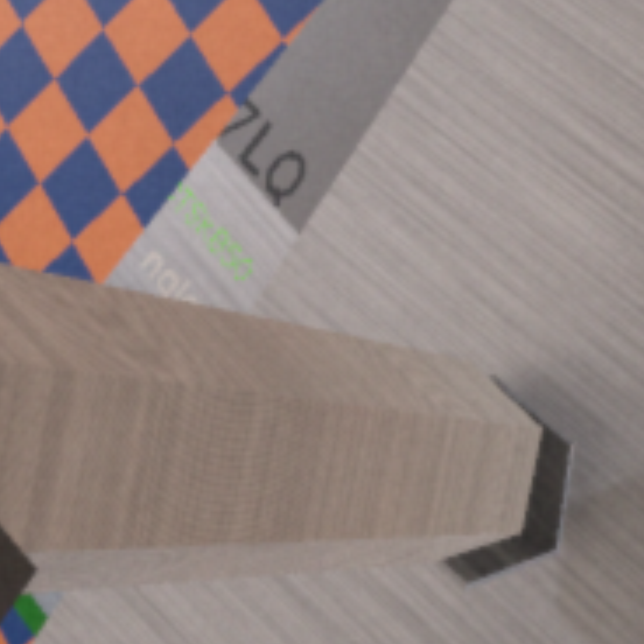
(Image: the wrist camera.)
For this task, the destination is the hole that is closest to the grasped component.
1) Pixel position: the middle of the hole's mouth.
(478, 483)

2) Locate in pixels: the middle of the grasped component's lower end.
(451, 462)

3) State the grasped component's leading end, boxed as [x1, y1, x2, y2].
[370, 370, 535, 553]

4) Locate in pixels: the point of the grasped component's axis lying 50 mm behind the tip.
(247, 449)

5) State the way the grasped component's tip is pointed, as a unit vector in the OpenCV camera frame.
[0.46, 0.05, 0.88]

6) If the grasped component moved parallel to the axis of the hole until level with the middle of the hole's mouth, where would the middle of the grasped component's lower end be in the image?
(486, 461)

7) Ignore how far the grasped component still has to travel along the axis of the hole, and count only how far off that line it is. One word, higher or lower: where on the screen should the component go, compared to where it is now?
lower

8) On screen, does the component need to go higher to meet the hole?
No

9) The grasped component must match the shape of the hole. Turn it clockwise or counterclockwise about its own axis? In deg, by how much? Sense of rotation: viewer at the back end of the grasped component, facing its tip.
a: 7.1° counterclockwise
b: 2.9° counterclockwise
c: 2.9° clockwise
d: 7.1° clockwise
b

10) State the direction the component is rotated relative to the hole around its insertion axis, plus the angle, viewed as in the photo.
clockwise, 2.9°

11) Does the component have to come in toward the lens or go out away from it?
out

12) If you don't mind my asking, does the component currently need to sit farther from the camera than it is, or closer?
farther

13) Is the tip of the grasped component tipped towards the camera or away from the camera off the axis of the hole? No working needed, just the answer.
away

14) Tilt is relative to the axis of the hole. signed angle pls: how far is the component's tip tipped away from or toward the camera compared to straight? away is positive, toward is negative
+1.9°

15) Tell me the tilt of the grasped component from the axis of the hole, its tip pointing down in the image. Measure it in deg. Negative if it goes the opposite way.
+1.6
